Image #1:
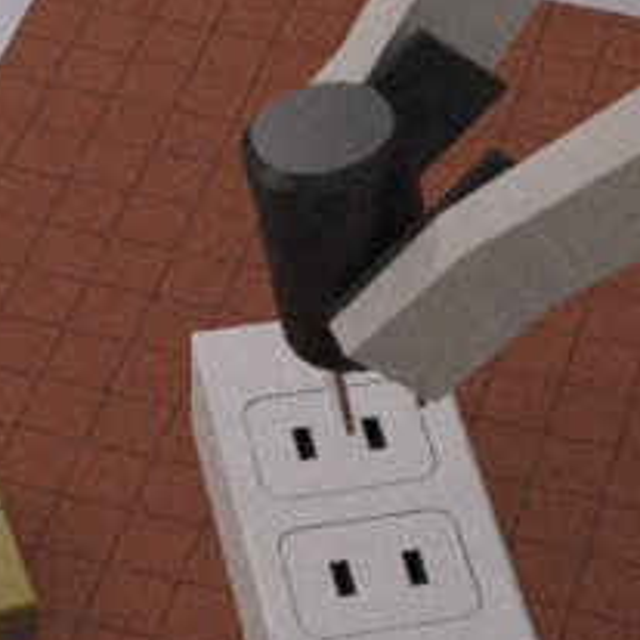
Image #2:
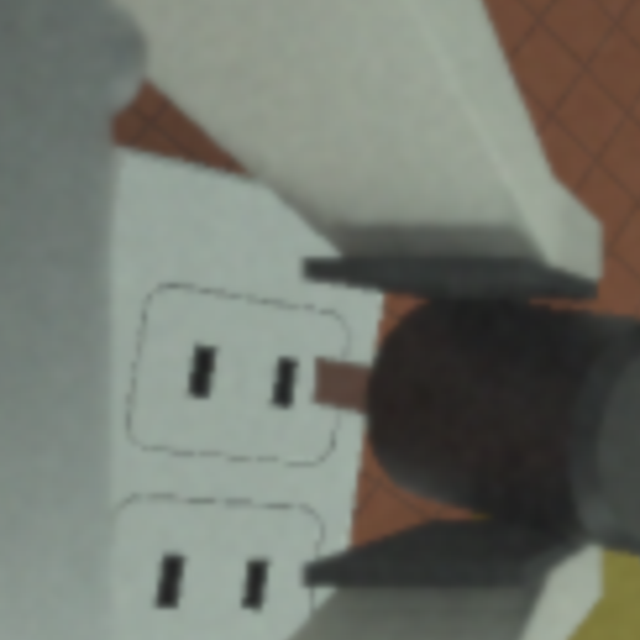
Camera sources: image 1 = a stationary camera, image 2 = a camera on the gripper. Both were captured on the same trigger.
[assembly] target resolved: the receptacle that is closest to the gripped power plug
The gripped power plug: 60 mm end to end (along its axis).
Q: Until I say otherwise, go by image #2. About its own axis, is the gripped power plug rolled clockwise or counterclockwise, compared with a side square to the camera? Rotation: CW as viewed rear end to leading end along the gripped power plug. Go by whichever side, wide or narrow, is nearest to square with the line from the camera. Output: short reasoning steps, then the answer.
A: Across its leading end, its midline runs from [359, 401] to [361, 355]
Square to the camera, that would run from [355, 401] to [365, 356]
So it's rolled about 11° counterclockwise
Answer: counterclockwise
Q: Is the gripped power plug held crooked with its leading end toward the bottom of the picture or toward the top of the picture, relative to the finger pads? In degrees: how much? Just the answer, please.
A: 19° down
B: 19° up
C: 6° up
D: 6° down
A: C
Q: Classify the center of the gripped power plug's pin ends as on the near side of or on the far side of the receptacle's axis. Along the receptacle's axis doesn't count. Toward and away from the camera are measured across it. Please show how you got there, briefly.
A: Image #2: leading end at [360, 378], receptacle at [244, 377]
Image #1: leading end at [381, 411], receptacle at [379, 572]
Let g be the gap along the axis, d the offset away from image #2's camera, and s the offset downward in image #2
s ≈ 0.1 mm
In image #2 it looks 14.4 mm out along the axis: 0.34 g + 0.94 d = 14.4
In image #1 it looks 26.2 mm out along the axis: 0.66 g - 0.29 d + 0.7 s = 26.2
Solving: g = 40.0 mm, d = 0.9 mm
Answer: far side
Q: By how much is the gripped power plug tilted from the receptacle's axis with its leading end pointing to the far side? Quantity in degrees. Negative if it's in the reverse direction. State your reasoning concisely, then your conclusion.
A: If it were straight, the gripped power plug would be seen about 24° from end-on
It's seen about 33° from end-on
Its rear end leans 33 - 24 = 9° to the far side, so its leading end points to the near side
Answer: -9
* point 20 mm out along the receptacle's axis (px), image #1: [382, 494]
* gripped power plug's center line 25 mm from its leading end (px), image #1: [357, 296]
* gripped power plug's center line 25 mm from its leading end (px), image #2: [475, 401]
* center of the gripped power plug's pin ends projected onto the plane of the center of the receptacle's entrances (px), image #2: [249, 377]
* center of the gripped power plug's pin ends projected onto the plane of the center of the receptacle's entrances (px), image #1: [374, 573]
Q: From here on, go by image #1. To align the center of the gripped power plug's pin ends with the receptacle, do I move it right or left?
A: right
